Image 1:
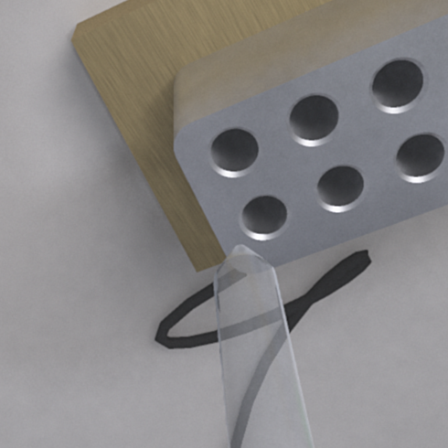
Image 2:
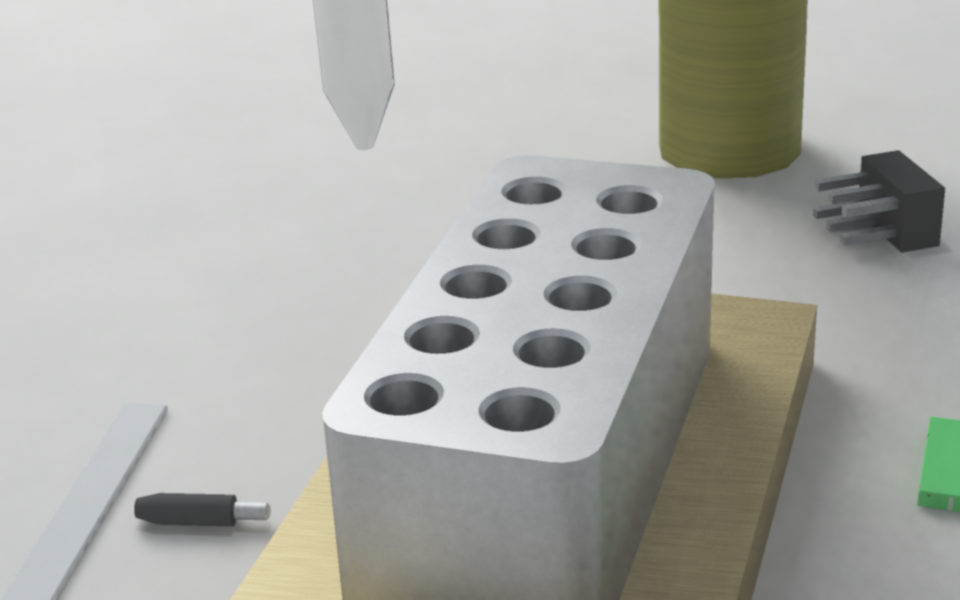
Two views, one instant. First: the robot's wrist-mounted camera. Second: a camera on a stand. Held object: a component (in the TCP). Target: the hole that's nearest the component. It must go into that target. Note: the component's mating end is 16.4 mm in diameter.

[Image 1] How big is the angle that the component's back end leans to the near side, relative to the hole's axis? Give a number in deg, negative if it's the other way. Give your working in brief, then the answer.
Tip at [240, 250]
50 mm back along its center line: [259, 373]
If it were straight, that would be at [258, 378]
The difference has a component of 4.4 px to the near side
At about 3.39 px/mm, that's 4.4 / 3.39 = 1.3 mm
Its back end leans asin(1.3 / 50) = 1° that way, so its tip points to the far side
=> 1
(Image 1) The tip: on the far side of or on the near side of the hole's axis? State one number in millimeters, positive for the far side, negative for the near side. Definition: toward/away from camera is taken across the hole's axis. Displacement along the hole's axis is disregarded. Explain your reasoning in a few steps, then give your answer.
Image 1: tip at [240, 250], hole at [234, 152]
Image 2: tip at [364, 146], hole at [403, 393]
Let g be the gap along the axis, d the offset away from image 1's camera, and s the offset to the right in image 1
s ≈ -2.9 mm
In image 1 it looks 27.0 mm out along the axis: 0.45 g + 0.89 d + 0.01 s = 27.0
In image 2 it looks 56.8 mm out along the axis: 0.85 g - 0.32 d + 0.43 s = 56.8
Solving: g = 67.0 mm, d = -3.5 mm
=> -3.5
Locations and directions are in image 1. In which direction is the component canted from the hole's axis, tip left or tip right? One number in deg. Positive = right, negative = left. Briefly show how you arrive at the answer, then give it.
Tip at [240, 250]
50 mm back along its center line: [259, 373]
If it were straight, that would be at [258, 378]
The difference has a component of 1.7 px right
At about 4.6 px/mm, that's 1.7 / 4.6 = 0.4 mm
Its back end leans asin(0.4 / 50) = 0° that way
=> 0
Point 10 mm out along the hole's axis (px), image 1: [237, 165]
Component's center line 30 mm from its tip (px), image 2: [352, 20]
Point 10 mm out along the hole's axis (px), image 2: [401, 359]
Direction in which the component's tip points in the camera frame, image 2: [0.06, 0.88, 0.47]
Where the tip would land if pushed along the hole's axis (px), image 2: [385, 395]
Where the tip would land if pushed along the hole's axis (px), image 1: [225, 144]
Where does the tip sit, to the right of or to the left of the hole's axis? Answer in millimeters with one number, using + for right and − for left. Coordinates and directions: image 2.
-4.5
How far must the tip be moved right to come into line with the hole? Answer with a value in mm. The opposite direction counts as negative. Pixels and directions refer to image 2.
4.5
